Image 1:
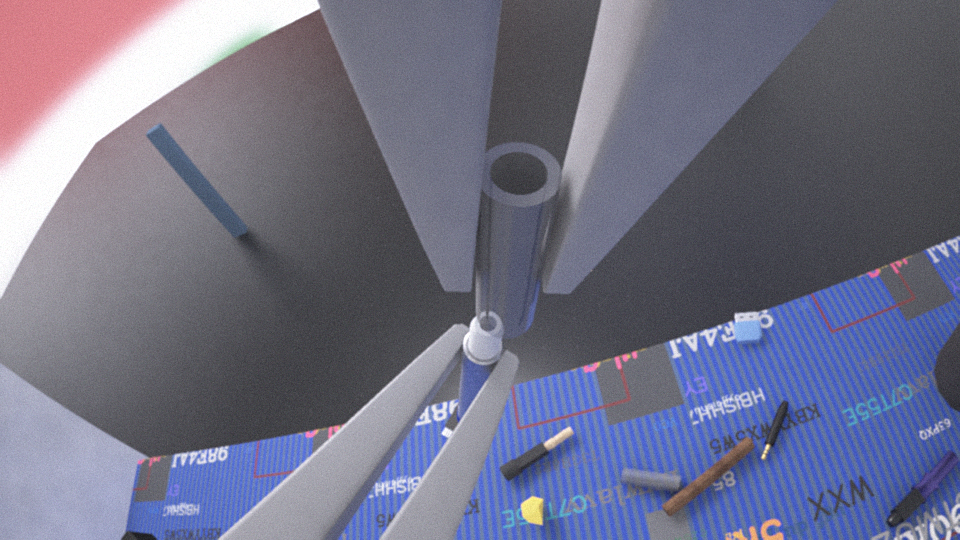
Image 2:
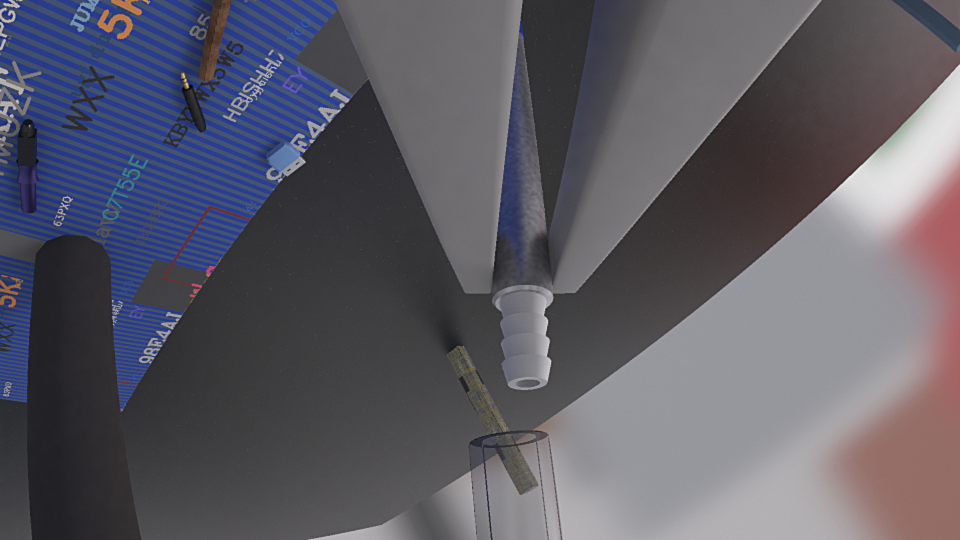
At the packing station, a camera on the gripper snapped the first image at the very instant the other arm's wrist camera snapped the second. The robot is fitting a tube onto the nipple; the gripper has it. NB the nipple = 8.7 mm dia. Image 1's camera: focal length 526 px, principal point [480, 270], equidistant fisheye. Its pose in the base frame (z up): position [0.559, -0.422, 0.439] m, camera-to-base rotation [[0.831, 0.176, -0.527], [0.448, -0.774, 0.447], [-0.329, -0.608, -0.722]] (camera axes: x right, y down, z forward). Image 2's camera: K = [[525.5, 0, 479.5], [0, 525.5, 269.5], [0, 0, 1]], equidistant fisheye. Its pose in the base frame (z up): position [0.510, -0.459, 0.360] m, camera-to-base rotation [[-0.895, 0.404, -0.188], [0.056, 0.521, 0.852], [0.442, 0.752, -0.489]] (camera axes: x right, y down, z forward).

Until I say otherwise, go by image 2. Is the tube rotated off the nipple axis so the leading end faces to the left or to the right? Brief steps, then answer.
Leading end at [509, 439]
10 mm back along its center line: [515, 498]
If it were straight, that would be at [511, 498]
The difference has a component of 4.4 px to the right
At about 6.24 px/mm, that's 4.4 / 6.24 = 0.7 mm
Its rear end leans asin(0.7 / 10) = 4° that way, so its leading end points to the left
Final answer: Left
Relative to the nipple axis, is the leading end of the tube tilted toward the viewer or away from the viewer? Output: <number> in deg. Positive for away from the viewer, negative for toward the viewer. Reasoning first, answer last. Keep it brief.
If it were straight, the tube would be seen about 77° from end-on
It's seen about 78° from end-on
Its rear end leans 78 - 77 = 1° away from the viewer, so its leading end points toward the viewer
Final answer: -1
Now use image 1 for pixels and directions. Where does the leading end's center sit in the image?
[505, 312]
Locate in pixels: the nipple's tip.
[487, 323]
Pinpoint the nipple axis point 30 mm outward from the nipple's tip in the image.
[498, 265]
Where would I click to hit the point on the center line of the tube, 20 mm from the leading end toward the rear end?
[509, 268]
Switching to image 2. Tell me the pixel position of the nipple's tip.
[527, 383]
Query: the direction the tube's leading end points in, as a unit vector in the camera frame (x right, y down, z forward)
[-0.09, -0.86, 0.51]
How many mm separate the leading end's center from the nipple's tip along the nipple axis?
9.7 mm
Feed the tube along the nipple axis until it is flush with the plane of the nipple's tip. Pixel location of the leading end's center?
[507, 385]
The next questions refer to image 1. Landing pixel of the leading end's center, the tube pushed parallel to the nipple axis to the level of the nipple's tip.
[501, 328]
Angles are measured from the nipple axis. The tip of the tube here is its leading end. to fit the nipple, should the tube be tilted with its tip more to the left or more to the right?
left
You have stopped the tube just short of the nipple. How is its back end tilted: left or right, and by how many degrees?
Left, 4°
